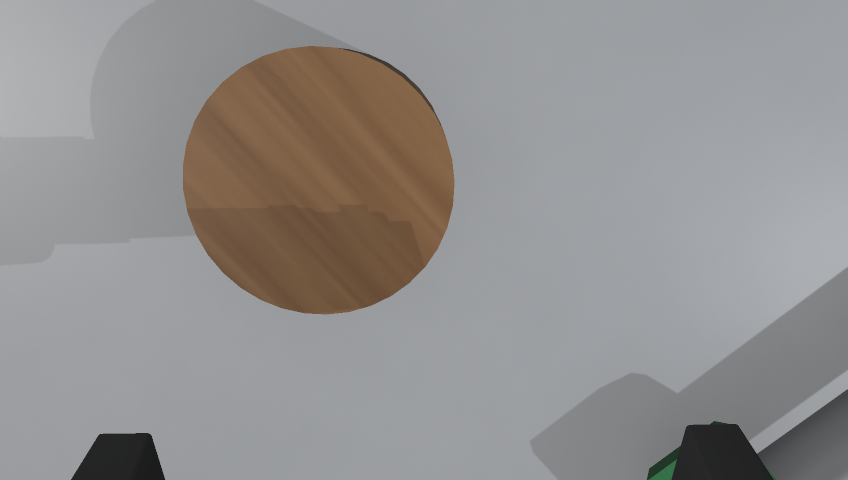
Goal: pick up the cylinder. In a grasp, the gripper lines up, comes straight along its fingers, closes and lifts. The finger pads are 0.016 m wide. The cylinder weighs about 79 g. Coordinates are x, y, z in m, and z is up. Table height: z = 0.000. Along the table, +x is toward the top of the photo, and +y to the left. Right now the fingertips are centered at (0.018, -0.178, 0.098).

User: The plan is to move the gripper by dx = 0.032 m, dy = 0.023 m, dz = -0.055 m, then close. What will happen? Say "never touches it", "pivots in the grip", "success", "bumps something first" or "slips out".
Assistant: never touches it
